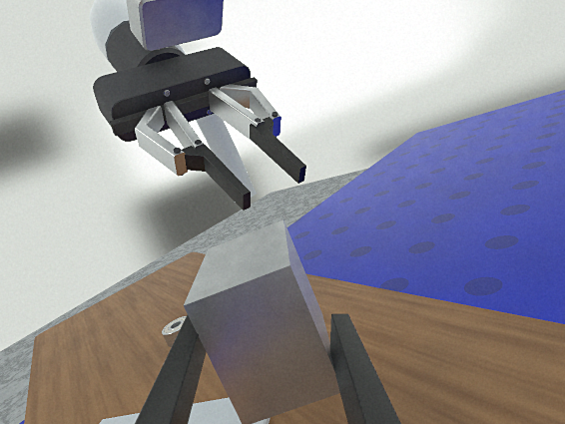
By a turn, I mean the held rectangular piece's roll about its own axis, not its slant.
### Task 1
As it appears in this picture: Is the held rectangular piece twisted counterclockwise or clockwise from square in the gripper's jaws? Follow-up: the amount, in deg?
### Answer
22° counterclockwise
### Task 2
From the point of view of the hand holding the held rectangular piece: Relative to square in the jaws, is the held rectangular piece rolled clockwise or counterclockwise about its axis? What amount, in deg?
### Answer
22° counterclockwise
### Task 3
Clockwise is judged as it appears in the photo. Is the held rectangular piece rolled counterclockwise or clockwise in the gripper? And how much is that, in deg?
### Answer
22° counterclockwise
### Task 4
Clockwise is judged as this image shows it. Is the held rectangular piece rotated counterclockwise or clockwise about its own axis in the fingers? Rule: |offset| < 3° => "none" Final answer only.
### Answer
Counterclockwise
